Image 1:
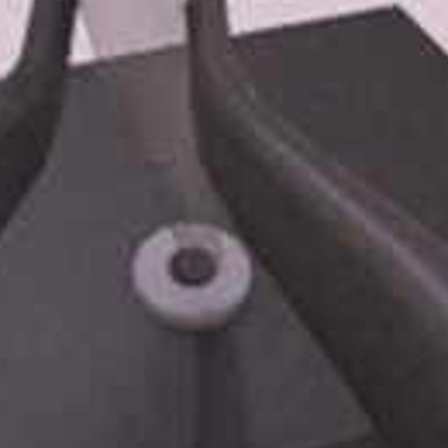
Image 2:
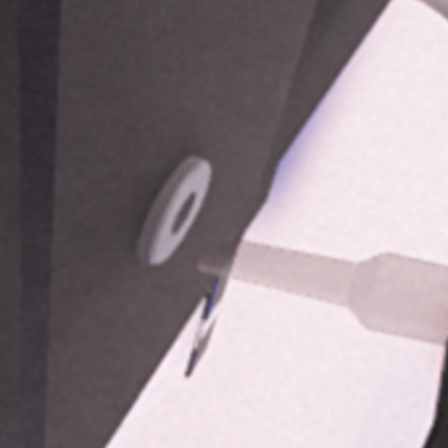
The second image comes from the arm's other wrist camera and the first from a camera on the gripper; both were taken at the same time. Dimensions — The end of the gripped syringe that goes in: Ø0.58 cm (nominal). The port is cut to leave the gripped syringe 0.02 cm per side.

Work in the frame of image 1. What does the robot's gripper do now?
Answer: Tilt the gripped syringe's rear end 12.7° right, pivoting on its tip. Move the gripped syringe 1.4 mm left and 4.1 mm away from the camera. Then guide it straight in.
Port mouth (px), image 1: [192, 267]
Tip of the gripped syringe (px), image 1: [204, 264]
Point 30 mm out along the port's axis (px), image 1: [197, 65]
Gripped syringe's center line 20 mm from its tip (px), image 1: [167, 132]
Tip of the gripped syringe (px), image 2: [206, 252]
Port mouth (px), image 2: [183, 213]
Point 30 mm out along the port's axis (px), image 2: [400, 305]
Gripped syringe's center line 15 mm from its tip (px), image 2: [326, 279]
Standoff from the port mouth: 5.0 mm
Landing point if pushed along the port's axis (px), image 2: [166, 235]
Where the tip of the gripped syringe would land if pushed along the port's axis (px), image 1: [203, 296]
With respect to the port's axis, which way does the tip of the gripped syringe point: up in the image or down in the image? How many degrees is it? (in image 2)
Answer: 10.3° down
